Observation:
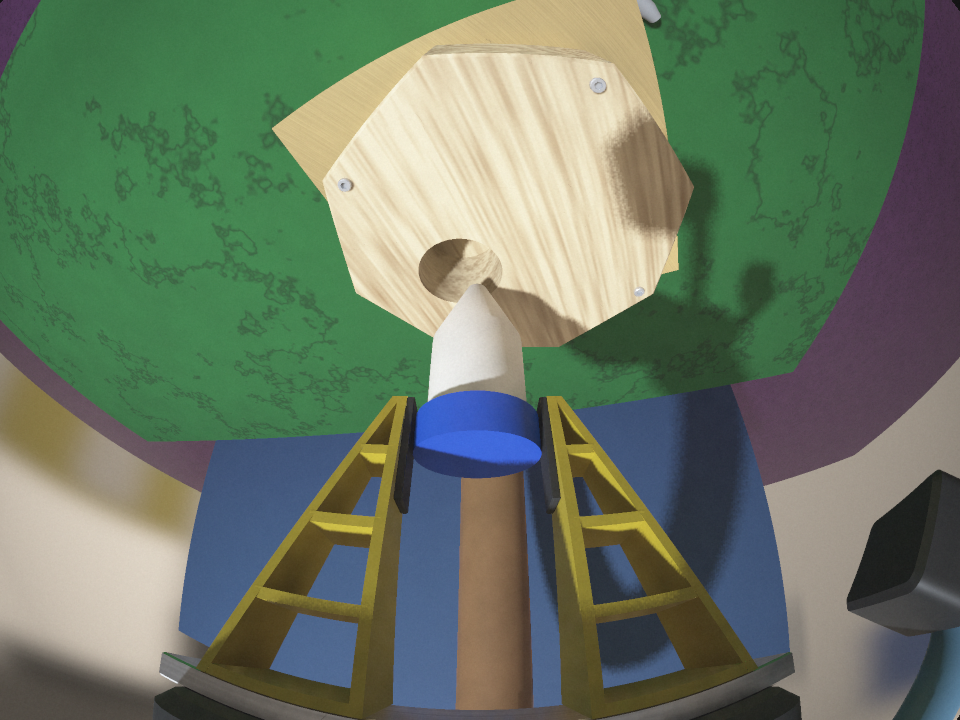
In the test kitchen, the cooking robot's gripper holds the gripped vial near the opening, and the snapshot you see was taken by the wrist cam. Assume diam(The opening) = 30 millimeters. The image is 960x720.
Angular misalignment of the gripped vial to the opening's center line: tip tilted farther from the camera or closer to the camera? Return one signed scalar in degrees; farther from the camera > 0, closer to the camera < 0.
0

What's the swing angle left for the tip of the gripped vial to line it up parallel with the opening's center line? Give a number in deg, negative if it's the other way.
0

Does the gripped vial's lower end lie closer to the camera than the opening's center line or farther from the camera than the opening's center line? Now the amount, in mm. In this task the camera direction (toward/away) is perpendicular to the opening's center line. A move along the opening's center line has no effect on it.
8 mm farther

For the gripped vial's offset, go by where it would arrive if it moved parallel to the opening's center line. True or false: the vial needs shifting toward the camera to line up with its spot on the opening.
True
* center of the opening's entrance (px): x=460, y=273
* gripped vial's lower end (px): x=477, y=290
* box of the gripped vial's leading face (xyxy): [467, 283, 486, 297]
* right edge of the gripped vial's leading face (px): x=486, y=291
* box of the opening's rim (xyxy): [418, 238, 502, 302]
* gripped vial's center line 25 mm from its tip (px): x=477, y=342
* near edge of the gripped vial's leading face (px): x=477, y=283
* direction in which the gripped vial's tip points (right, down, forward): [0.00, -0.81, 0.59]
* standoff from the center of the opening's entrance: 0 mm
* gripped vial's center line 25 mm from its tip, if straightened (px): x=477, y=342
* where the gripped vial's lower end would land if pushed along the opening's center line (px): x=477, y=290
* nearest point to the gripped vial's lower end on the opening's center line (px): x=460, y=273
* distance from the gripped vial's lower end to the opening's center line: 10 mm
